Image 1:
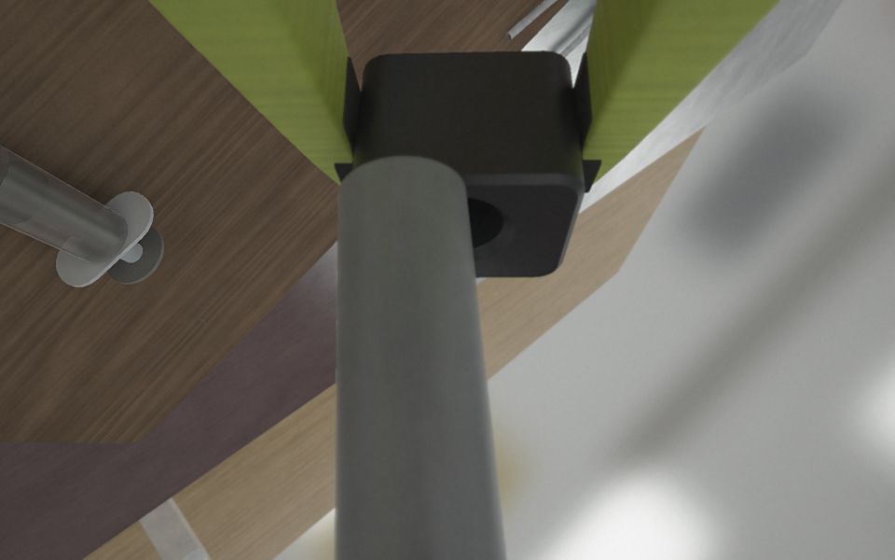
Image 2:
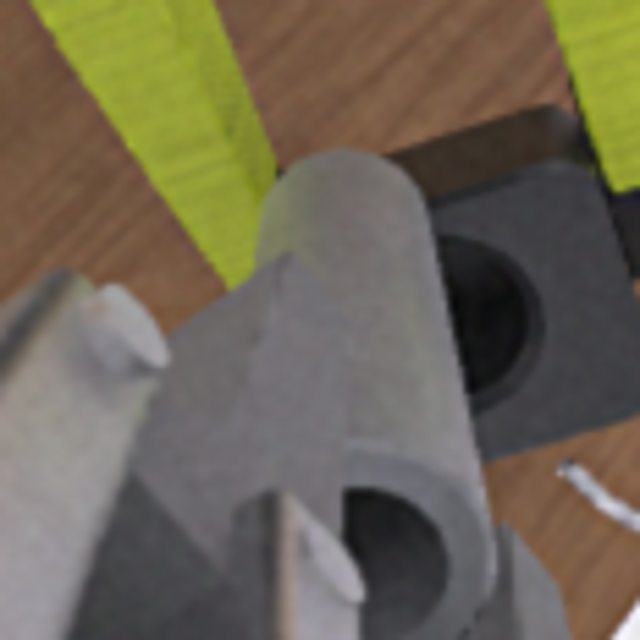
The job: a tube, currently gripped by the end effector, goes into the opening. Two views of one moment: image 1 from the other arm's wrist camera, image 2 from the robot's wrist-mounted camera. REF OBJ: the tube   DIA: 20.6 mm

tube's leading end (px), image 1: [402, 197]
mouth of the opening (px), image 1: [448, 233]
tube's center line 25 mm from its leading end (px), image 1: [410, 342]
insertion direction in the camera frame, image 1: [0.01, -0.90, 0.44]
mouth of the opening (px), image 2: [445, 329]
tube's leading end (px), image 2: [343, 230]
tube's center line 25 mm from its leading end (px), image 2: [345, 298]
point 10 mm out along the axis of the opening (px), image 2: [443, 360]
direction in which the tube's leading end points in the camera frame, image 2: [-0.05, -0.37, 0.93]
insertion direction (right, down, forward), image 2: [0.03, -0.40, 0.92]
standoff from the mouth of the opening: 0.38 cm
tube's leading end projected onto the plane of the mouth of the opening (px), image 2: [346, 220]
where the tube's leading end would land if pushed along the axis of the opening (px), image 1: [403, 178]

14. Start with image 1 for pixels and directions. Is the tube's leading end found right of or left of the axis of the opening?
left

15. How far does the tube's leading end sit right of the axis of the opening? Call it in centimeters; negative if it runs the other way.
-0.82

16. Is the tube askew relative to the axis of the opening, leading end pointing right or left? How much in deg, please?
5.1 degrees left

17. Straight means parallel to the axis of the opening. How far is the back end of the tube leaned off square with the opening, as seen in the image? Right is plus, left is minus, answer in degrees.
5.1°

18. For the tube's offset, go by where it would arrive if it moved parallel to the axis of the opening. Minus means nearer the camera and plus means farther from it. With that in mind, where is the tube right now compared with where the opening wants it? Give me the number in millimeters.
-17.2 mm

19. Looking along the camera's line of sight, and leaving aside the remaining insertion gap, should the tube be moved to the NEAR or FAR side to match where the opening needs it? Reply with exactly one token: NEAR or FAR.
FAR

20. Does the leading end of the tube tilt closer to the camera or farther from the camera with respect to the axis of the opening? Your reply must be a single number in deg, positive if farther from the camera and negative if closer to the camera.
0.5

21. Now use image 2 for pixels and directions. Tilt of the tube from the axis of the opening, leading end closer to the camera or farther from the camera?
farther

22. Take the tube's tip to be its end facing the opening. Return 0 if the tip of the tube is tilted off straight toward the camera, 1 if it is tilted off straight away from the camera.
1

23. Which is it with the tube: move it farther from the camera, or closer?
Move it farther from the camera, 13.0 mm.

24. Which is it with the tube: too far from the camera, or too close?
Too close to the camera, 13.0 mm.
